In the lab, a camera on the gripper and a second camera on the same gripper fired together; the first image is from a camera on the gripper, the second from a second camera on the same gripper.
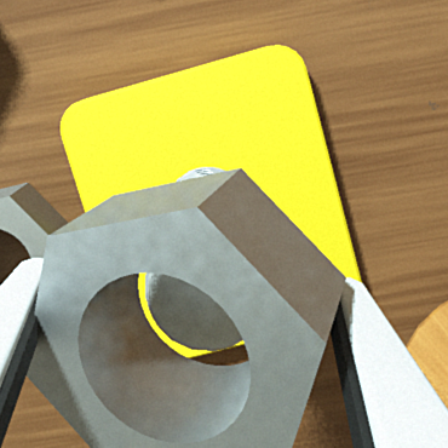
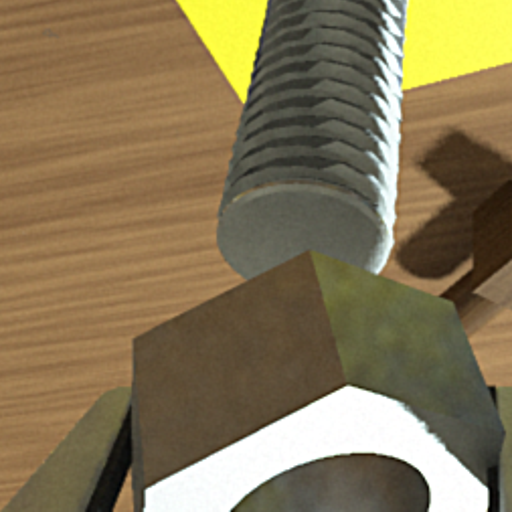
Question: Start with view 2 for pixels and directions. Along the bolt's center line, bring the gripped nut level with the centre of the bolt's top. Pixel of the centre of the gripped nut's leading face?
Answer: (307, 274)
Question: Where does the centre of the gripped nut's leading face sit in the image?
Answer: (292, 381)
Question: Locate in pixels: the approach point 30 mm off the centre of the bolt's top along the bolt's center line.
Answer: (271, 457)
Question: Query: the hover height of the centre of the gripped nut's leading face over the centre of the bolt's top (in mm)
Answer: 17
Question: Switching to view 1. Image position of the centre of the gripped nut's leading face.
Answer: (208, 295)
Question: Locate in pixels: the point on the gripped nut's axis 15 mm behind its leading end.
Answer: (175, 340)
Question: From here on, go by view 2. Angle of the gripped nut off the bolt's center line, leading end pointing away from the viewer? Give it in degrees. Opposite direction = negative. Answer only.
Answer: 9
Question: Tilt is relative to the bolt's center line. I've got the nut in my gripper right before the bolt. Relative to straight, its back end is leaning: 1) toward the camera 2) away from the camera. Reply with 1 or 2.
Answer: 1
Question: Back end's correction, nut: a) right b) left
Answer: b
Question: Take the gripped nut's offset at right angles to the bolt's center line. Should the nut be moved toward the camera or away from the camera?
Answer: toward the camera
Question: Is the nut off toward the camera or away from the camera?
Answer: away from the camera
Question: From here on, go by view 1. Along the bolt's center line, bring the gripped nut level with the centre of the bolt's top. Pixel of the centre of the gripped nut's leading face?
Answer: (208, 263)
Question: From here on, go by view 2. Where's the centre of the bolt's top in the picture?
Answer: (302, 246)
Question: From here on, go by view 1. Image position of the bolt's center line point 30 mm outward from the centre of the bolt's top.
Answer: (206, 370)
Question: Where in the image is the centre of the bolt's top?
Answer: (207, 293)
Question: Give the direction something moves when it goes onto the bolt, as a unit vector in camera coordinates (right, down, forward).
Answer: [0.03, -0.16, 0.99]
